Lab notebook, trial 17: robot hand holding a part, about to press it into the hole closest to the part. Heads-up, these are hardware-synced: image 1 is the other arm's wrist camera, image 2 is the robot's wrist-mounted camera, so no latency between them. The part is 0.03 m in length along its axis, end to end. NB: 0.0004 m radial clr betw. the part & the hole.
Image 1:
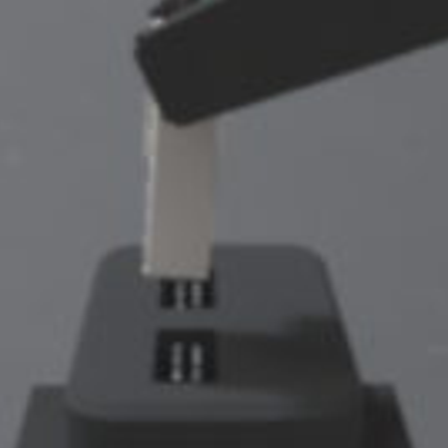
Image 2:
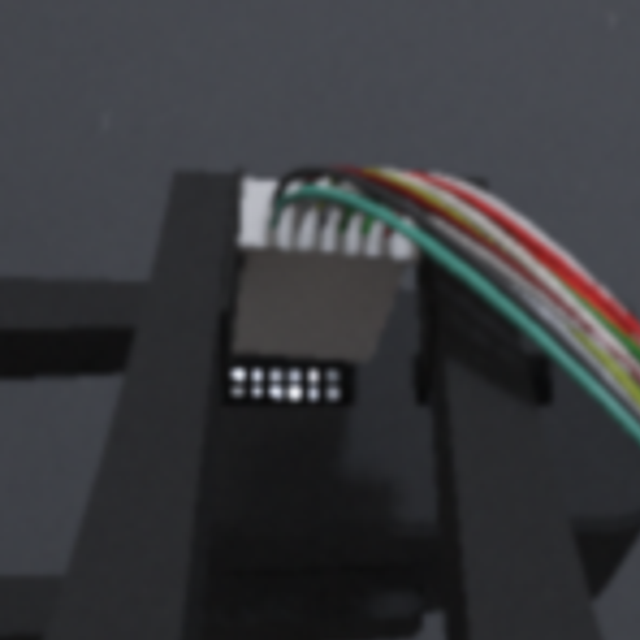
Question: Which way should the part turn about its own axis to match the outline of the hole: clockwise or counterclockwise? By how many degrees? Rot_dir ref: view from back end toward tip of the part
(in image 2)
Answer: counterclockwise, 2 degrees

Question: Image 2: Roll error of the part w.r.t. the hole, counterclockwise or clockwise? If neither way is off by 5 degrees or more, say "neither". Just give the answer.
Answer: neither

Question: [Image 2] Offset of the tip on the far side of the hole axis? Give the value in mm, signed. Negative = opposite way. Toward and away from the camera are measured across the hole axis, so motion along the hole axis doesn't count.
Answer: 0.9

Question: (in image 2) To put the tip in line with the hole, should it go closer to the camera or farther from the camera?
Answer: closer

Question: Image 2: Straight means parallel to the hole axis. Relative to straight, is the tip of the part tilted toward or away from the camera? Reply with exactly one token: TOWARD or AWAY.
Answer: AWAY

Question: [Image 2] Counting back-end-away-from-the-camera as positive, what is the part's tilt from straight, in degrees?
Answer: -4 degrees
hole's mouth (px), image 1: [186, 354]
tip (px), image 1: [179, 260]
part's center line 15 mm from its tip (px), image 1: [187, 143]
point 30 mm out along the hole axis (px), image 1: [183, 125]
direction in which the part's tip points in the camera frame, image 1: [-0.07, 0.97, 0.22]
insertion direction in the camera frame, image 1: [0.00, 0.96, 0.28]
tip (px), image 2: [300, 330]
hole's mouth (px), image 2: [285, 379]
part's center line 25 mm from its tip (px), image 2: [325, 239]
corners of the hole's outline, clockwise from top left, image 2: [215, 350], [356, 352], [357, 407], [214, 405]
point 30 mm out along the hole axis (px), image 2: [295, 263]
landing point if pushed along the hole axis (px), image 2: [296, 373]
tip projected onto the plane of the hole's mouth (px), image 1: [180, 350]
